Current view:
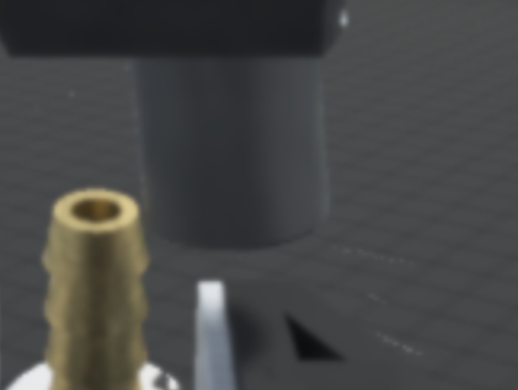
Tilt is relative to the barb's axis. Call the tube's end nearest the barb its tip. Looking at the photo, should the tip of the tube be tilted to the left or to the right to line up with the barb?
To the left.

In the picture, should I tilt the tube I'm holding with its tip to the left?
Yes

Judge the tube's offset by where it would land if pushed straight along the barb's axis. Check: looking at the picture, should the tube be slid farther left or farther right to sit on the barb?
Farther left

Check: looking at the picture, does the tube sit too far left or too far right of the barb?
Too far right

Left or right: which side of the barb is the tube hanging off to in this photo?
right

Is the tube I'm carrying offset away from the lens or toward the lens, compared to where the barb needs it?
It's offset toward the lens.

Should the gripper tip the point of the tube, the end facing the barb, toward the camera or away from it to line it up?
Away from it

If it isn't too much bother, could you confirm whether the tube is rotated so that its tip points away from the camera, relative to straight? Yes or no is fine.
No
